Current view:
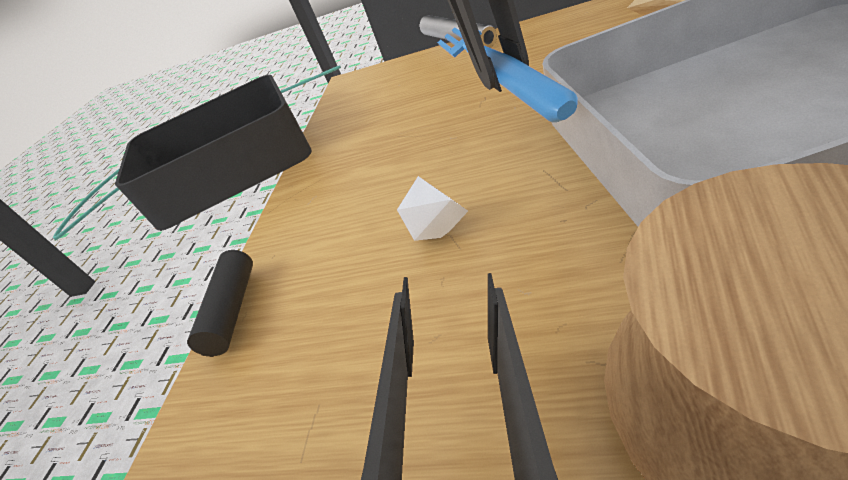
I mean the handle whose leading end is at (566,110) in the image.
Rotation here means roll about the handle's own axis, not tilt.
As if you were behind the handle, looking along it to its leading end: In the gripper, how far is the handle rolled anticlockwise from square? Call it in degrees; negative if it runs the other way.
-14
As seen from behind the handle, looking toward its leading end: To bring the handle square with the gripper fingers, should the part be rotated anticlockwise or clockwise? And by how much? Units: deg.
anticlockwise, 14°
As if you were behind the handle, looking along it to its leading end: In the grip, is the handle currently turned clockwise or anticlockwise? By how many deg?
clockwise, 14°
